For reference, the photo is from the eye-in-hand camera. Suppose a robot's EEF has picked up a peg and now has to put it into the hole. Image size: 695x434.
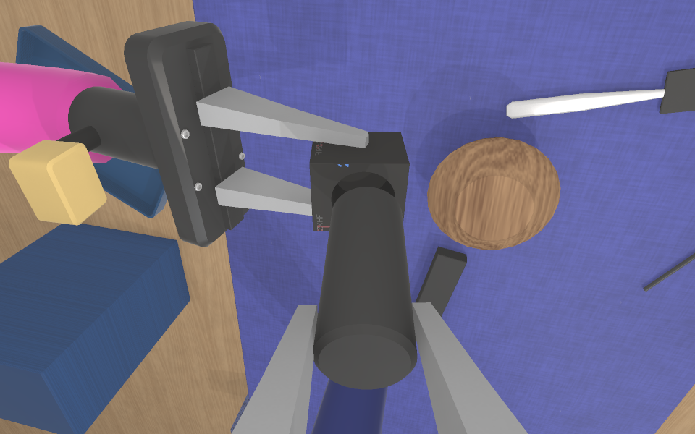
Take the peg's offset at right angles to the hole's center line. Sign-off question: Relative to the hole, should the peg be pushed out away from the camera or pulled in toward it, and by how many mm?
Out away from the camera, 4.4 mm
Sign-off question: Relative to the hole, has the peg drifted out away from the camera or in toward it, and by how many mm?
In toward the camera, 4.4 mm
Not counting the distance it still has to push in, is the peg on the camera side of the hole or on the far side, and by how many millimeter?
On the camera side, 4.4 mm.
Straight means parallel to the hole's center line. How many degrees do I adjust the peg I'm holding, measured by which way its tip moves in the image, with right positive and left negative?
-3°
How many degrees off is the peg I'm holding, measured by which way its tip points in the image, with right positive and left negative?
3°
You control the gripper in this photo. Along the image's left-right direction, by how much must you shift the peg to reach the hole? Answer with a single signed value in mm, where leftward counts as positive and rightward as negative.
+1.2 mm
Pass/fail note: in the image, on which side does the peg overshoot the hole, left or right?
Right
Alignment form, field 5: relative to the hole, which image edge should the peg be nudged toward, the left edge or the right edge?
Left edge
